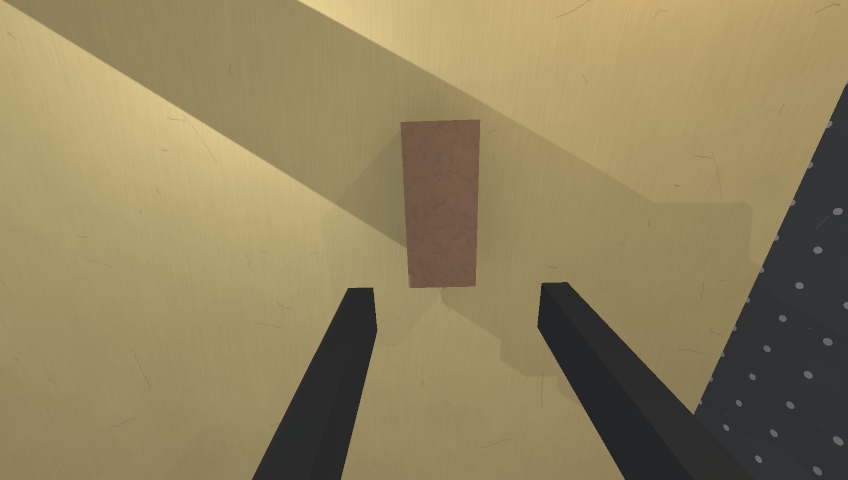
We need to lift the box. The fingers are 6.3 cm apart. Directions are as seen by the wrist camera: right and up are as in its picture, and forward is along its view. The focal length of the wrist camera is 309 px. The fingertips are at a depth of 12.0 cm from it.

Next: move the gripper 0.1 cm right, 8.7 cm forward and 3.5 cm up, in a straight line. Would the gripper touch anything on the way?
Yes.

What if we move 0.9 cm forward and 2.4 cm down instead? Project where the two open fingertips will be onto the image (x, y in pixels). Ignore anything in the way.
(379, 362) and (530, 359)

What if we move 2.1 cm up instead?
(375, 255) and (538, 250)

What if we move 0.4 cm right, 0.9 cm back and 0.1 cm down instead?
(383, 316) and (559, 311)

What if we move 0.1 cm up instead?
(374, 305) and (537, 301)
